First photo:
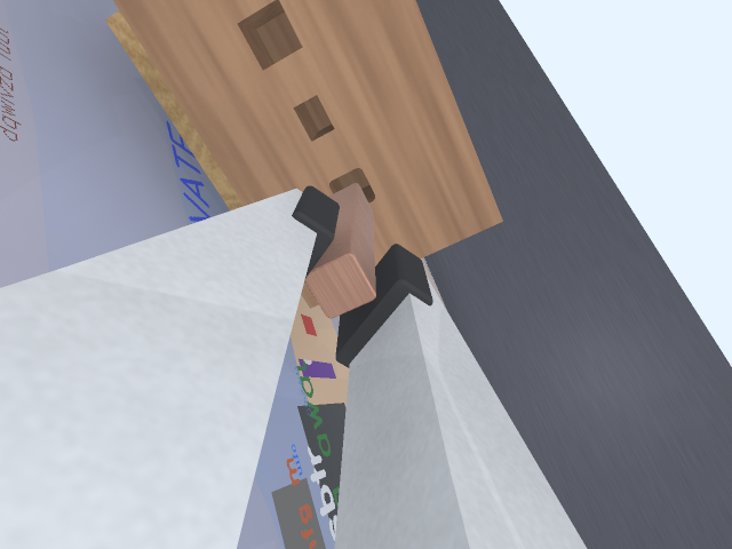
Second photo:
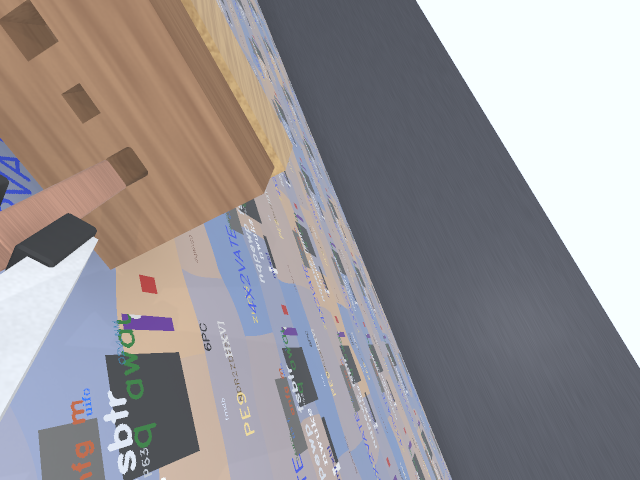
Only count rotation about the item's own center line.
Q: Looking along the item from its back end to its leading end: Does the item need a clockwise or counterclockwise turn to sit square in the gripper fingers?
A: Counterclockwise
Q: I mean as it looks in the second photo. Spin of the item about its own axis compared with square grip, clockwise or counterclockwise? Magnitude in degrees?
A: Clockwise, 28°
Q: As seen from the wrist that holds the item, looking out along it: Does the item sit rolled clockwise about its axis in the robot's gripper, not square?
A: Yes
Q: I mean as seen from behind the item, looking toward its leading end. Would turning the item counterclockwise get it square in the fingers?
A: Yes
